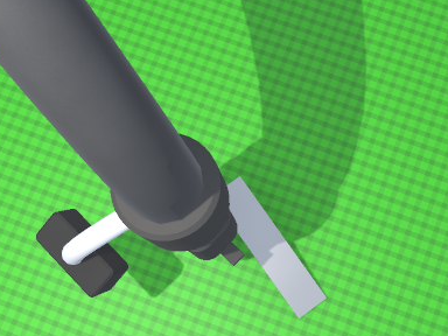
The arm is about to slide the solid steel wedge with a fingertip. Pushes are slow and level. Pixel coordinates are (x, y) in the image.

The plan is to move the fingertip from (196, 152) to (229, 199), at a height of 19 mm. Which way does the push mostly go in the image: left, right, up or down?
down

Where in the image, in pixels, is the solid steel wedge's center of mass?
(258, 232)

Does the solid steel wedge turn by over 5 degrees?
No.
